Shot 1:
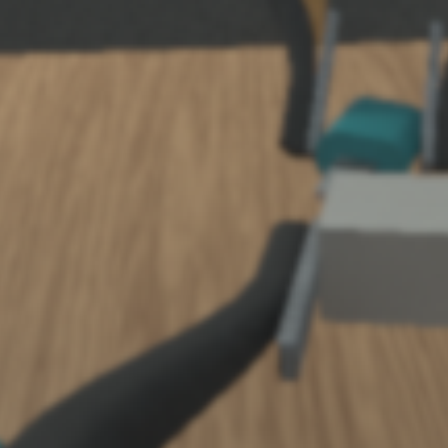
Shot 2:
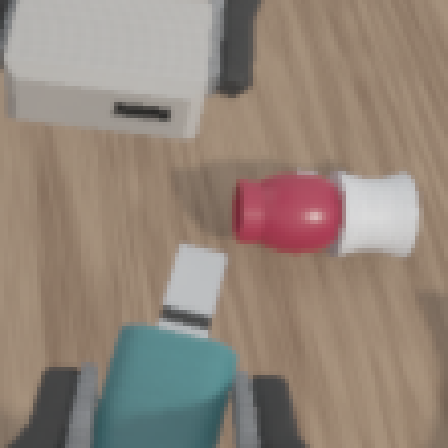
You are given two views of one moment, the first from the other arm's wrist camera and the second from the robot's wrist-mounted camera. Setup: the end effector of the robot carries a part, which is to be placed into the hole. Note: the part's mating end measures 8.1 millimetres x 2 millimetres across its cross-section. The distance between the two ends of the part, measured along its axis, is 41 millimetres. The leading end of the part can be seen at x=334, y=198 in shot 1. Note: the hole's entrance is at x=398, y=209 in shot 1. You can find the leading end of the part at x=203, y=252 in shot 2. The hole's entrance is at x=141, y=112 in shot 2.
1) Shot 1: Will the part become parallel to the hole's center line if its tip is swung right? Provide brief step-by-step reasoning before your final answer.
Tip at x=334, y=198
30 mm back along its center line: x=374, y=141
If it were straight, that would be at x=350, y=138
The difference has a component of 24.2 px right
At about 4.68 px/mm, that's 24.2 / 4.68 = 5.2 mm
Its rear end leans asin(5.2 / 30) = 10° that way, so its tip points left
=> yes
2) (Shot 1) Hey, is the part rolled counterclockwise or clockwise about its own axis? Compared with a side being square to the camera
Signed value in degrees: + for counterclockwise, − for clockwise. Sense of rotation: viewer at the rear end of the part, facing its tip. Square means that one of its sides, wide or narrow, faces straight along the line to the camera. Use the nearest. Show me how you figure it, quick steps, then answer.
Across its tip, its midline runs from x=314, y=194 to x=353, y=202
Square to the camera, that would run from x=317, y=186 to x=351, y=210
So it's rolled about 27° clockwise
=> -27
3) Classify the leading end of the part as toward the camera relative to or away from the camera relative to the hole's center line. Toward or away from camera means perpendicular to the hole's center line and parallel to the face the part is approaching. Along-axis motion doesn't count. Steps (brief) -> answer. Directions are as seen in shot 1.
Shot 1: tip at x=334, y=198, hole at x=398, y=209
Shot 2: tip at x=203, y=252, hole at x=141, y=112
Let g be the gap along the axis, d the offset away from shot 1's camera, and s the offset to the right in shot 1
s ≈ -11.2 mm
In shot 1 it looks 0.2 mm out along the axis: 0.44 g - 0.89 d - 0.07 s = 0.2
In shot 2 it looks 22.1 mm out along the axis: 0.78 g + 0.61 d + 0.11 s = 22.1
Solving: g = 21.2 mm, d = 11.1 mm
=> away
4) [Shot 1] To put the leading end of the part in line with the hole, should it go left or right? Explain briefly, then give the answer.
Tip at x=334, y=198, hole at x=398, y=209
Gap along the axis ≈ 21.1 mm
Pushed straight in, it lands at x=319, y=252
Its miss has a component of 68.6 px left
Scale that way ≈ 6.1 px/mm
Offset = 68.6 / 6.1 = 11.2 mm
=> right
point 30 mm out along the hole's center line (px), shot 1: x=407, y=140
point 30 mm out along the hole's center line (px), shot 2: x=124, y=264
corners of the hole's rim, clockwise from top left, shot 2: x=115, y=103, x=169, y=109, x=167, y=120, x=114, y=114
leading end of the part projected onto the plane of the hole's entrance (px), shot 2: x=209, y=151
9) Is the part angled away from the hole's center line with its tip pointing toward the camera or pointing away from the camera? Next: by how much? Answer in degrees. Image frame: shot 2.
0°
